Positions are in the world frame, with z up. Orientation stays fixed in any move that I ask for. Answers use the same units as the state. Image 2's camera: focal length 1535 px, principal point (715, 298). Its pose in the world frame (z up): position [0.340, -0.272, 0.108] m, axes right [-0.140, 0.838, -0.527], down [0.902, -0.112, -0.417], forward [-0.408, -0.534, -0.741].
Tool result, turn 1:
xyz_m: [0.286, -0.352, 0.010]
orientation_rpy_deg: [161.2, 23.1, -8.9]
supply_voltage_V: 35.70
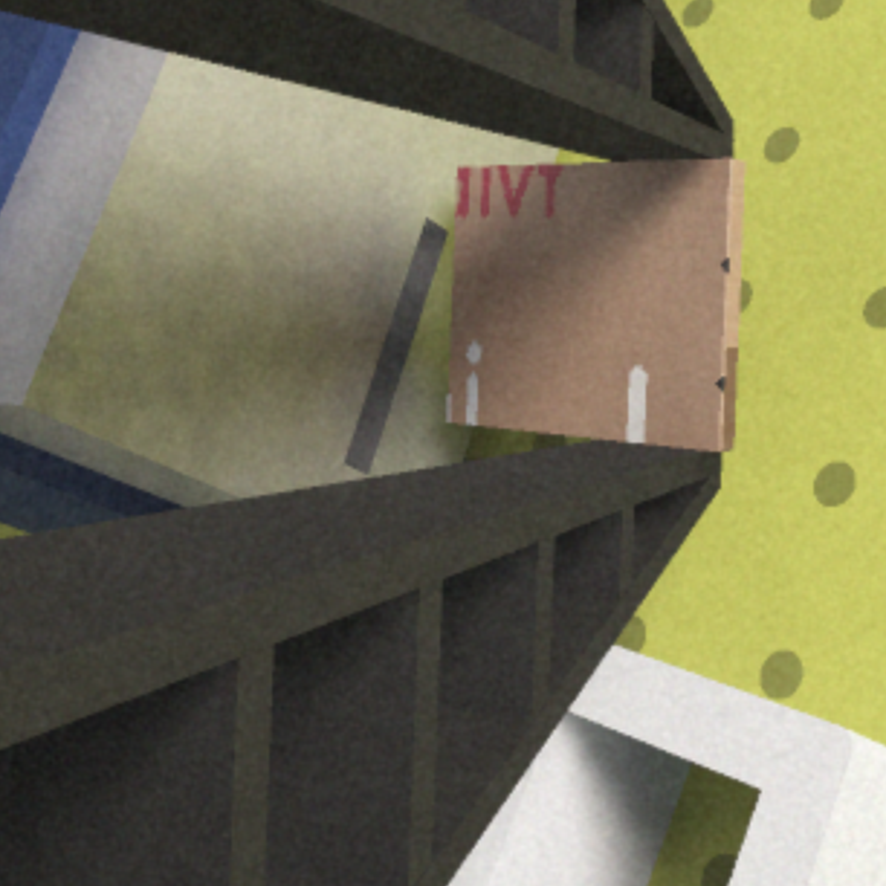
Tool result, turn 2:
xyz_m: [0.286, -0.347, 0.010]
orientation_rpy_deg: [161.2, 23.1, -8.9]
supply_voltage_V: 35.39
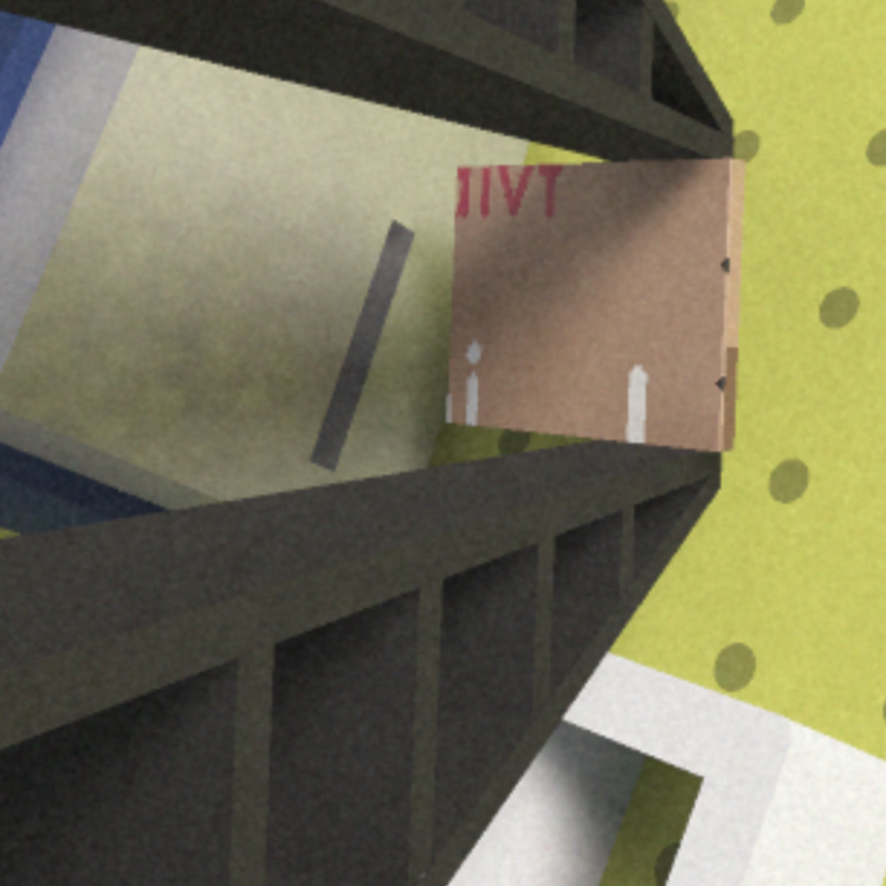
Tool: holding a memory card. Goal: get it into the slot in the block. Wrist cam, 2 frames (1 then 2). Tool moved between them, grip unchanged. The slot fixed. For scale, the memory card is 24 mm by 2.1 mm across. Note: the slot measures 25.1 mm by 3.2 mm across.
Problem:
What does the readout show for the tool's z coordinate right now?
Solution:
0.010
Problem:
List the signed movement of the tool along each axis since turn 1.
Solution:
[0.000, 0.005, 0.000]
